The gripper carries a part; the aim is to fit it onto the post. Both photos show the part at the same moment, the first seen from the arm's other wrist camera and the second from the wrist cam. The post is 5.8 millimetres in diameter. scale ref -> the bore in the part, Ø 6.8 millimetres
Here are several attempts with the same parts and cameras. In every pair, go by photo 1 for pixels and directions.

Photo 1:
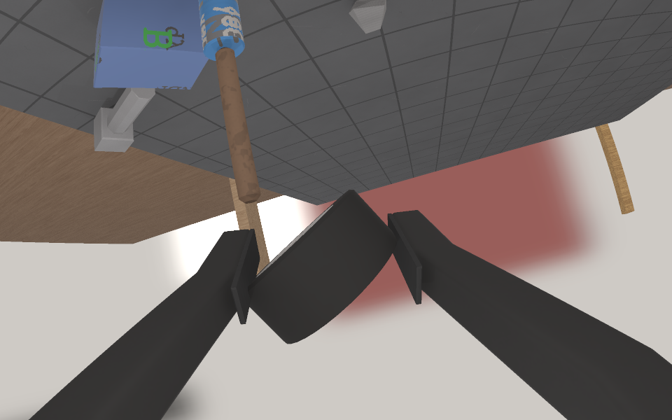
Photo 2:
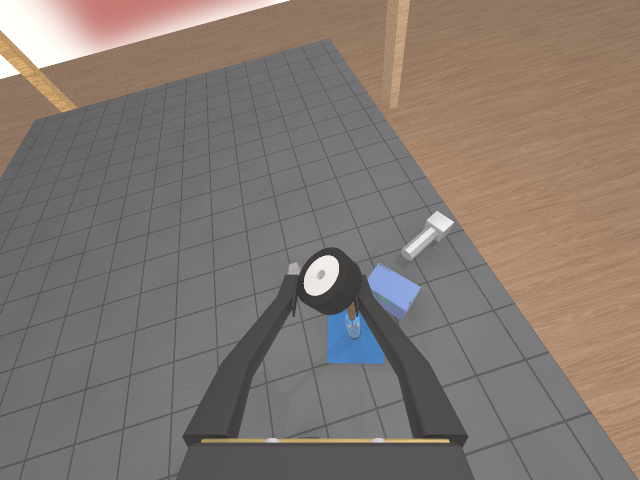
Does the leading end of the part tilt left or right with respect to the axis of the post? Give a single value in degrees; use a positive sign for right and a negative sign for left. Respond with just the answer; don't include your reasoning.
-30
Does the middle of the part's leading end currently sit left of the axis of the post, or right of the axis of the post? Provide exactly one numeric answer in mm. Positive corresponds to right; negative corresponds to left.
8.8
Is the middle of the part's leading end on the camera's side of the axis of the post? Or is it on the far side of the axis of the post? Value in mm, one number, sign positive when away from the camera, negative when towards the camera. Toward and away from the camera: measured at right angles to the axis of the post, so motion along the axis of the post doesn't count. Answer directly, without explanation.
5.6
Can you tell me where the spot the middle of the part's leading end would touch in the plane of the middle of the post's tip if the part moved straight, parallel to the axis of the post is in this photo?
x=284, y=198
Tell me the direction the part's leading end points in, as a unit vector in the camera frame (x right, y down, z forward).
[-0.68, -0.73, -0.04]
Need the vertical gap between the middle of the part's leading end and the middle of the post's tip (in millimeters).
11.7 mm

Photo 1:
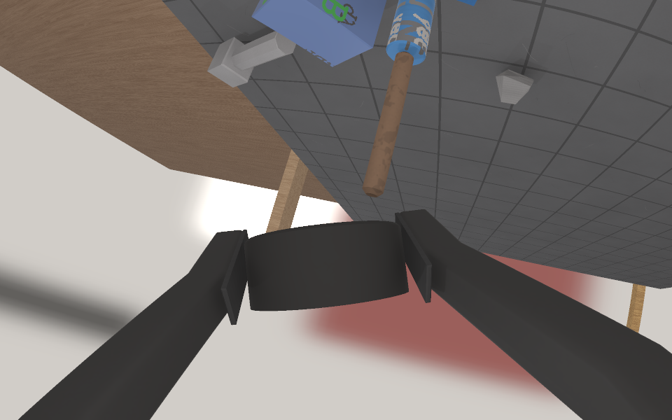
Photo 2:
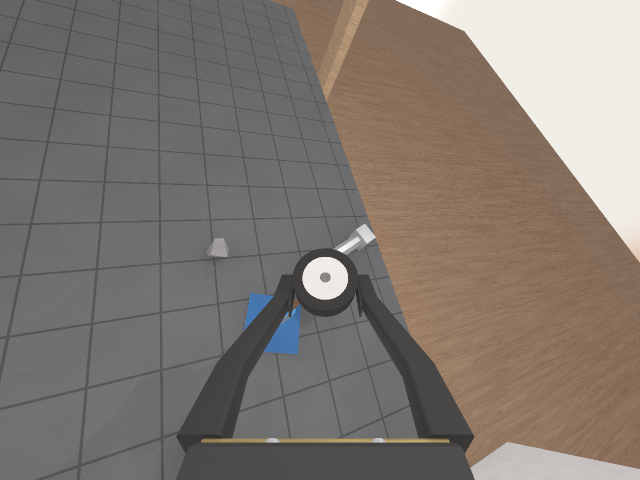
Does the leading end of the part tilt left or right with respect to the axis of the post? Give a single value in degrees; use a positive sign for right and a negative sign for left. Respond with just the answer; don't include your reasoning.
-22
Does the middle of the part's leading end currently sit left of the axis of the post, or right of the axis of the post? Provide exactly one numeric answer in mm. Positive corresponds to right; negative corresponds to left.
-9.9
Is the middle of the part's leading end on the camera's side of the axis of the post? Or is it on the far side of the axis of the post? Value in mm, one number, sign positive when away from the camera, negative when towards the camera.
2.9
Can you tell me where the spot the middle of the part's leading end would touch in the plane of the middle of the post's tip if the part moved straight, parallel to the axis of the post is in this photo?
x=335, y=188
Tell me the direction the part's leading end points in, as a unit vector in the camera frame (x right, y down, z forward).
[-0.12, -0.98, 0.18]
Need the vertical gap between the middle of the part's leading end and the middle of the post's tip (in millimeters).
13.2 mm
